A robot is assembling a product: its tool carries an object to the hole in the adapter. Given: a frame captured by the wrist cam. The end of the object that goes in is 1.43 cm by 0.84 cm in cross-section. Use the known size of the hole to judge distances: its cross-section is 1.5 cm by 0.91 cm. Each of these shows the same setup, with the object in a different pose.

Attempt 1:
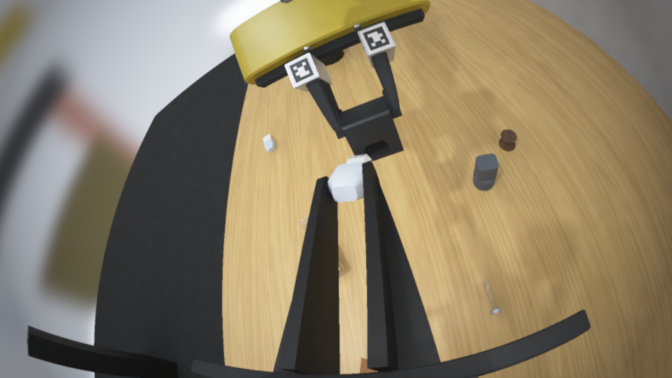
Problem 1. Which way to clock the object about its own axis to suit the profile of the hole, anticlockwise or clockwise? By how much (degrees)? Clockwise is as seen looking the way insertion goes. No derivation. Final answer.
anticlockwise, 7.7 degrees

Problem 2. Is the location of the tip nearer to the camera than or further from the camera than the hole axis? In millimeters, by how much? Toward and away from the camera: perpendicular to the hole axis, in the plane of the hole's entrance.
further, 3 mm

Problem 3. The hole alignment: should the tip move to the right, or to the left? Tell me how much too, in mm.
right, 11 mm

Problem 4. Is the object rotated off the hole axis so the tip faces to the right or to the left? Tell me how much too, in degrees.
right, 11.8 degrees

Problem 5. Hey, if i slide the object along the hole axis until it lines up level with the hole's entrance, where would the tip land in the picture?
(359, 156)

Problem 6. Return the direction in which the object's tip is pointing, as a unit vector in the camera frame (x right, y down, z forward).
[0.27, -0.47, 0.84]

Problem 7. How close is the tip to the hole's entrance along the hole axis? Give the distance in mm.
5 mm

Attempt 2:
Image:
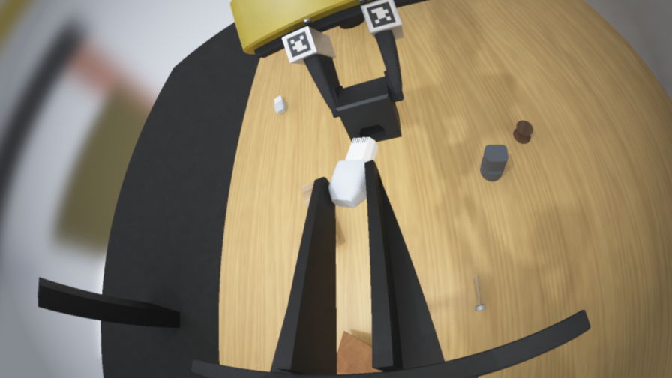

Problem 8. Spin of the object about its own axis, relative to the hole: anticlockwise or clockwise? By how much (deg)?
anticlockwise, 2.9 degrees

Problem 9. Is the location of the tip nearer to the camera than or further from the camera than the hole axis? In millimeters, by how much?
further, 3 mm

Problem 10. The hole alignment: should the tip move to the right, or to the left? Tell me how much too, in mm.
right, 4 mm

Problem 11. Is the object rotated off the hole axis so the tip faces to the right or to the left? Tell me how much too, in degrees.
right, 11.7 degrees

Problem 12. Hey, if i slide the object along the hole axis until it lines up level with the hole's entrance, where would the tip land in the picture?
(364, 136)

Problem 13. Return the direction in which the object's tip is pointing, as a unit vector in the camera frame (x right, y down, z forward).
[0.31, -0.85, 0.42]

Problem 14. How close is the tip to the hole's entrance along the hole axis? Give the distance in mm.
5 mm

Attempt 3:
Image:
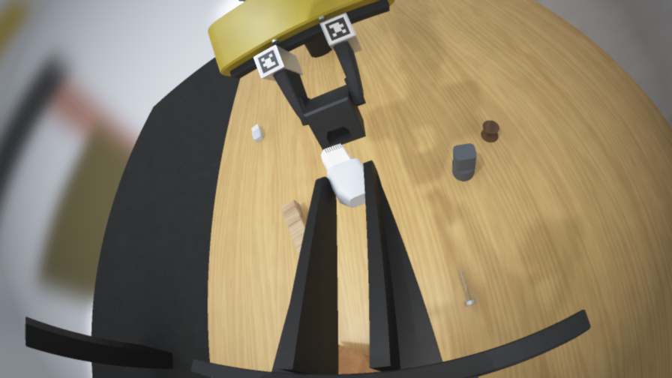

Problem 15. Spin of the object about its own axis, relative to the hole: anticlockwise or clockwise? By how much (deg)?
clockwise, 14.9 degrees

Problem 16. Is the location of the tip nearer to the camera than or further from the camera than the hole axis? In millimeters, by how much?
further, 3 mm

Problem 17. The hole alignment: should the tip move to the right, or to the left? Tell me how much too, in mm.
right, 3 mm

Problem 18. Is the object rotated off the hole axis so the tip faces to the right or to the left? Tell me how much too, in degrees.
left, 22.5 degrees

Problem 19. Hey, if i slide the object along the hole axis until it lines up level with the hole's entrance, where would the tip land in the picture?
(333, 138)

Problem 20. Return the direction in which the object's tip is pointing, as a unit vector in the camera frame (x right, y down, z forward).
[-0.36, -0.68, 0.64]

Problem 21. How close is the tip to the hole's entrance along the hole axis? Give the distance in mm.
15 mm
